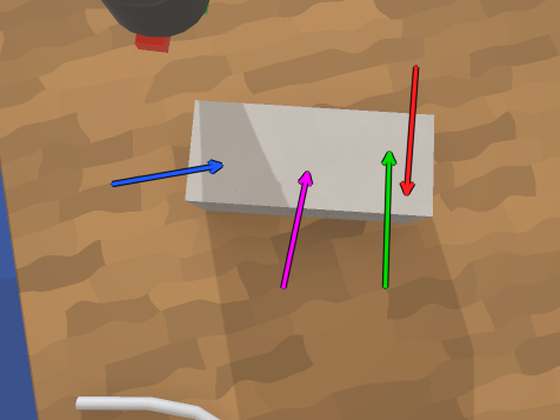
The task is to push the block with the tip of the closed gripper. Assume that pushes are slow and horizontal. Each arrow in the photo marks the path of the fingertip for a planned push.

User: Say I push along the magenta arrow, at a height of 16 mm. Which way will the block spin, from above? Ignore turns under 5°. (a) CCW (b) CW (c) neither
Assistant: c
